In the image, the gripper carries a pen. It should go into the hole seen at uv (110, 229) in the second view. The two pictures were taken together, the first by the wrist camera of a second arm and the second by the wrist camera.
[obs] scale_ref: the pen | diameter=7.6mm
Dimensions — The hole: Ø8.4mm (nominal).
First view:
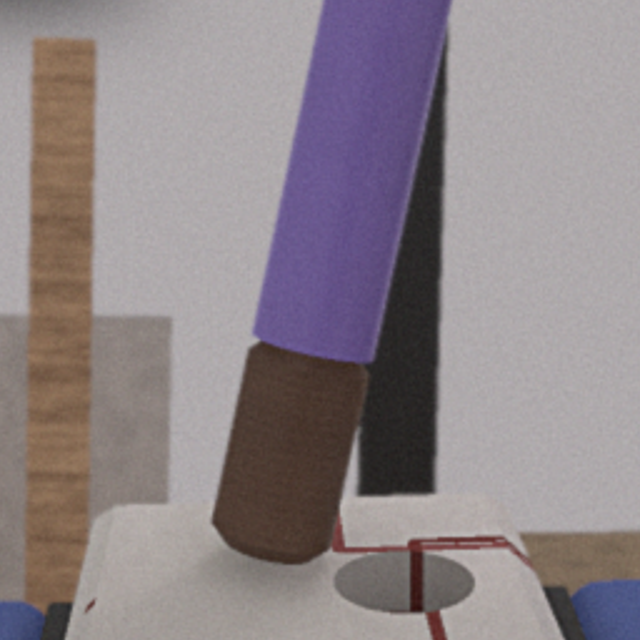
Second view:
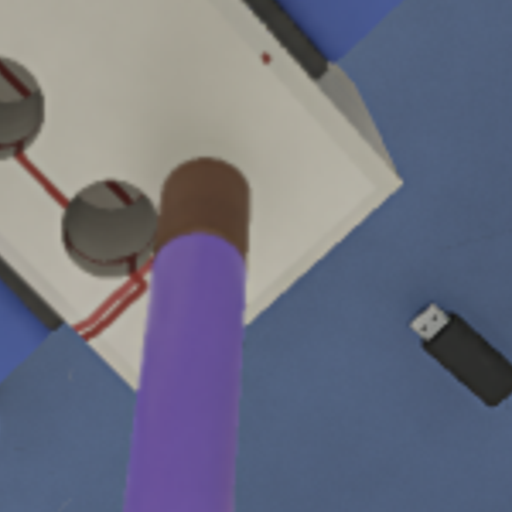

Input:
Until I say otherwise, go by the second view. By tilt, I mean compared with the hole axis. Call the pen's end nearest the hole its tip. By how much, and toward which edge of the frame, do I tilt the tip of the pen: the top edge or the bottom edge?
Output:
15.7° toward the bottom edge

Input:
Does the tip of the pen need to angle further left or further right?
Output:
Further left

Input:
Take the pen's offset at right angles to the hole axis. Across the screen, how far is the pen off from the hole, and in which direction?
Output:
8 mm to the right

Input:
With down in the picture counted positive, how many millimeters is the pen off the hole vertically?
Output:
-3 mm
